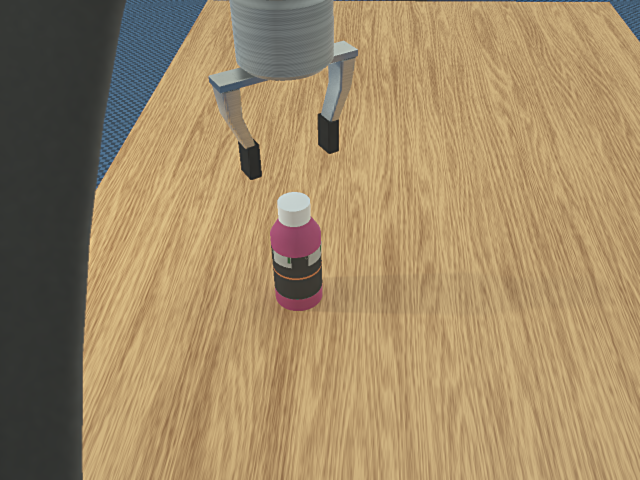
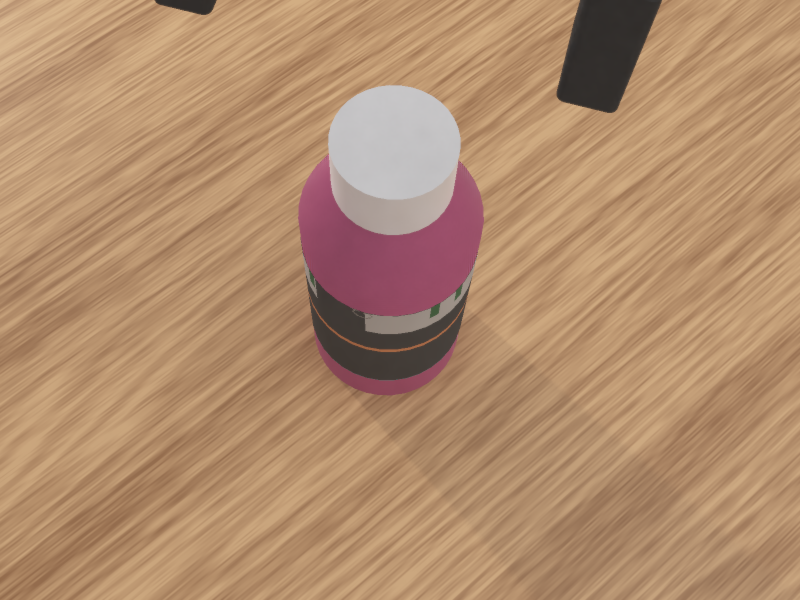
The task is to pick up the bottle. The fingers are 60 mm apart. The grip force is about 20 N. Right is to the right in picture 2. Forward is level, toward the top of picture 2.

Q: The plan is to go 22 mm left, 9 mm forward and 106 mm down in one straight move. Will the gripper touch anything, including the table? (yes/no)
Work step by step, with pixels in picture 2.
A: Path of the gripper's tip: [394, 15] to [305, 238]
Height above the table: 152 mm to 46 mm
After 66 mm, a finger hits the bottle at [456, 205].
Answer: yes
